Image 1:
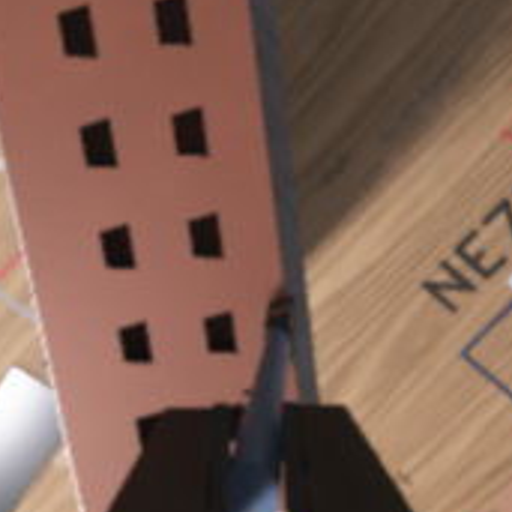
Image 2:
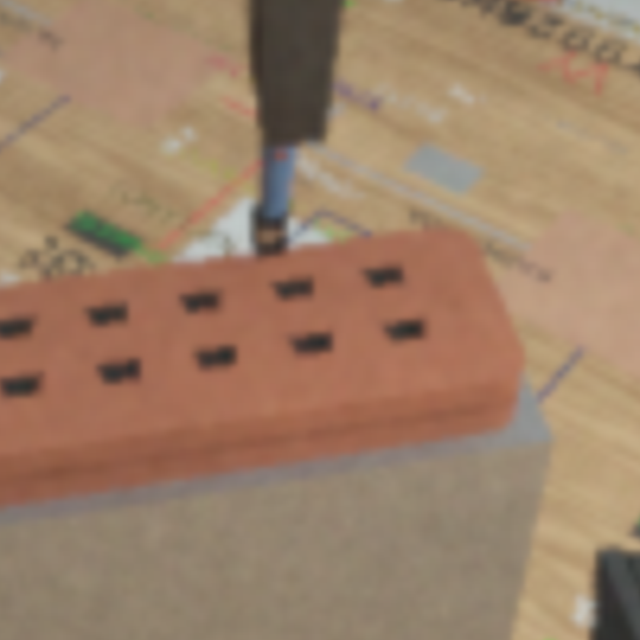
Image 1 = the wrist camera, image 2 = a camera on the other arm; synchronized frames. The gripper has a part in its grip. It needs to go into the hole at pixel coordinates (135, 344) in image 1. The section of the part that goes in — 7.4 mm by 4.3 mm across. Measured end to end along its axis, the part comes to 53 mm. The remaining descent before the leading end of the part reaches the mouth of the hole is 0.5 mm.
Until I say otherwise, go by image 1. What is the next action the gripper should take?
Tilt the part's tail end 6° right and 3° to the near side, pivoting on its tip. Move the part 24.9 mm left and 8.0 mm to the far side. Then push it straight in.
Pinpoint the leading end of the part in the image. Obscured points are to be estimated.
(283, 313)
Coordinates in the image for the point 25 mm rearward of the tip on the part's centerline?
(270, 385)
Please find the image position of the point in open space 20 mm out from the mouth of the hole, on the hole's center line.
(122, 398)
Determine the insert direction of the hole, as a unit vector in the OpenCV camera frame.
[0.00, -0.37, 0.93]
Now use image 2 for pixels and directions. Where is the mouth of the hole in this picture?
(311, 344)
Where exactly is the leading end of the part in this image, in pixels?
(269, 249)
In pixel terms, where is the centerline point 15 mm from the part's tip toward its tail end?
(274, 195)
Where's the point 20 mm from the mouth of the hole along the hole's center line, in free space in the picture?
(315, 263)
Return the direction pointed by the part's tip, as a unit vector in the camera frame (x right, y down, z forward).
[-0.05, 0.59, 0.80]
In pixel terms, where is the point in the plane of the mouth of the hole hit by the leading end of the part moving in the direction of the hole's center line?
(269, 251)
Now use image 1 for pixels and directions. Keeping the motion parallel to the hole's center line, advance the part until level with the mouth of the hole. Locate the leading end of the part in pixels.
(283, 312)
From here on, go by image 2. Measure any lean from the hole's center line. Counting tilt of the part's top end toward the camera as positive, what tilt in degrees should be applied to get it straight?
-6°
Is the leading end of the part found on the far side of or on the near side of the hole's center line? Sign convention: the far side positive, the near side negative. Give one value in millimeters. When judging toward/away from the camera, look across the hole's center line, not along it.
+24.7
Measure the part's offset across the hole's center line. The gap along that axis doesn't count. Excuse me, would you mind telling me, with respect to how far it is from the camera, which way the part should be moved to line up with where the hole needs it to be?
Nearer the camera
